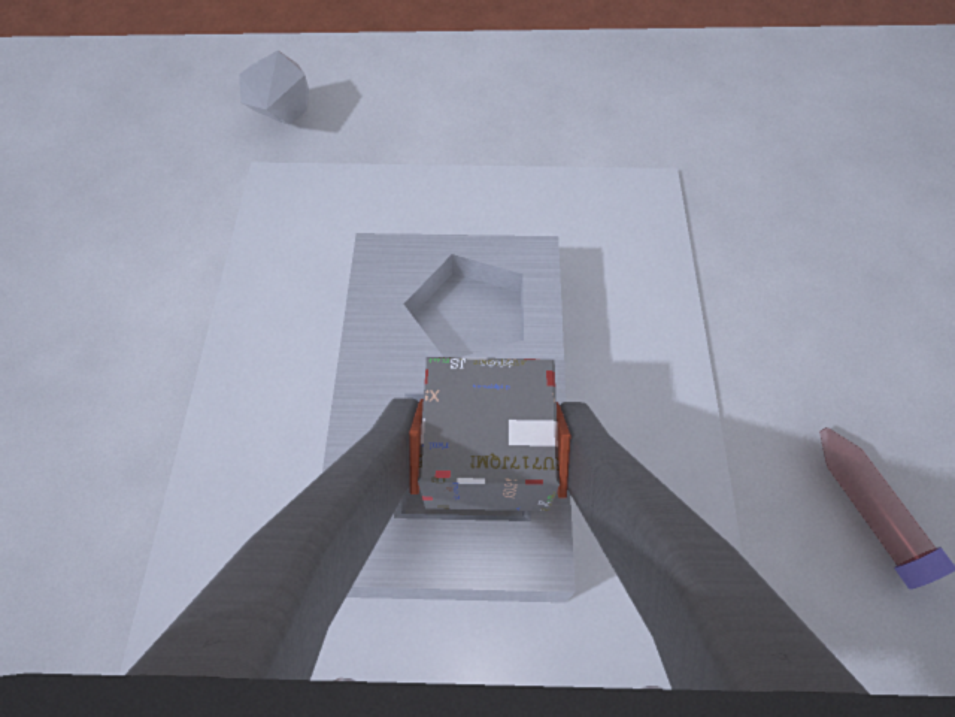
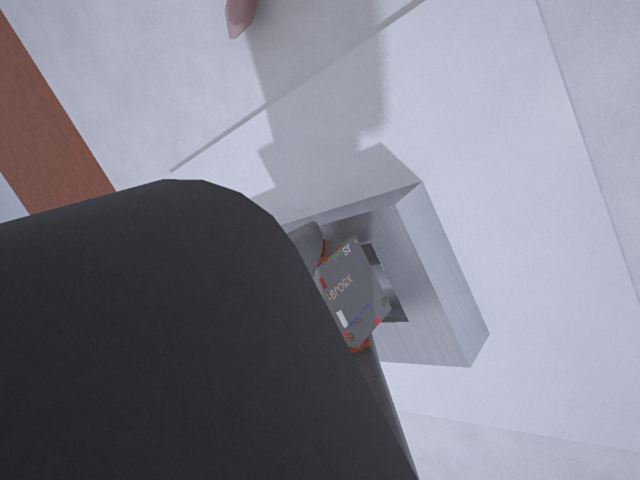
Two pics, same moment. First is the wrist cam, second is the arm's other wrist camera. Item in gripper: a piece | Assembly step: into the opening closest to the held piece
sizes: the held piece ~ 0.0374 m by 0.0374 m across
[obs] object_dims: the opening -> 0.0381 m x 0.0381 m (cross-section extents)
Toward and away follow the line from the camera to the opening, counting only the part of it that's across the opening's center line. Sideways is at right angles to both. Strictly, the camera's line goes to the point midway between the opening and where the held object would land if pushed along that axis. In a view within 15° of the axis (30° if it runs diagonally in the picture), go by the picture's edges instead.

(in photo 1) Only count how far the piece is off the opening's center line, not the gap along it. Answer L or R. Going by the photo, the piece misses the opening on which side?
R
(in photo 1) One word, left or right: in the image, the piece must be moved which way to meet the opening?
left
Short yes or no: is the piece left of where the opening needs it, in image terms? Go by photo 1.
No
